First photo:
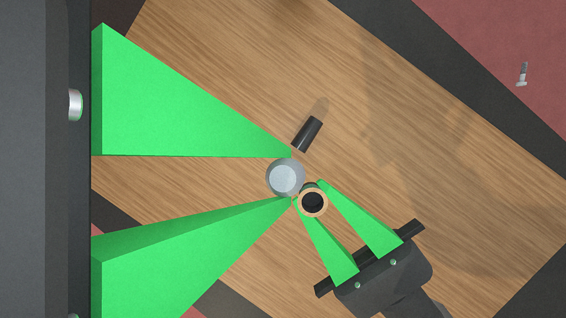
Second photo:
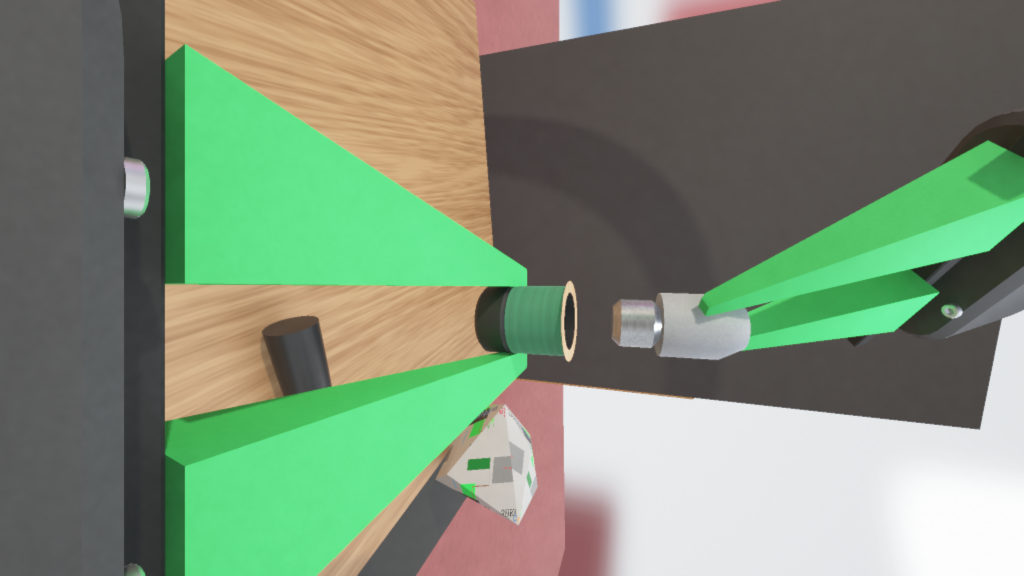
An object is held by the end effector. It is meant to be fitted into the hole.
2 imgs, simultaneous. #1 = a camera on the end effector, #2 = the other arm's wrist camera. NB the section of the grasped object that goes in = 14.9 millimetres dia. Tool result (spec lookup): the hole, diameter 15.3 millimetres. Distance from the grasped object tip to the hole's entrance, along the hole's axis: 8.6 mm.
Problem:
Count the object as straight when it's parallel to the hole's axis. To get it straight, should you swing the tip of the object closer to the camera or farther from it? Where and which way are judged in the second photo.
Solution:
farther
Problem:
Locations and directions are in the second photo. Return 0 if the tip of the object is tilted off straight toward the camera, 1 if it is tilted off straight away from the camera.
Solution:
0
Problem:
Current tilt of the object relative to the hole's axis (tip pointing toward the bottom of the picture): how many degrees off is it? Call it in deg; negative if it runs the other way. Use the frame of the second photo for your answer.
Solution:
-1
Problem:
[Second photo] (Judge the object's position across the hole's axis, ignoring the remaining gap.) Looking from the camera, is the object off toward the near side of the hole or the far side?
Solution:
Far side
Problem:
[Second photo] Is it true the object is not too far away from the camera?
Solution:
No
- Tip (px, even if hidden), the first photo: (290, 173)
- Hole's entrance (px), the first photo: (312, 202)
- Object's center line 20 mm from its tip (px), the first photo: (287, 175)
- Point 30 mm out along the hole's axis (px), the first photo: (315, 220)
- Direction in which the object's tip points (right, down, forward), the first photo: [0.14, 0.00, 0.99]
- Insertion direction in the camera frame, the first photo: [0.08, -0.12, 0.99]
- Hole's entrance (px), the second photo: (569, 320)
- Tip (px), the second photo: (612, 322)
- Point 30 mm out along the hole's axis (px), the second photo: (694, 324)
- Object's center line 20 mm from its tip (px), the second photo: (678, 325)
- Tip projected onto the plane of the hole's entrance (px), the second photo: (585, 321)
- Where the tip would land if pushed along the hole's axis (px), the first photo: (291, 171)
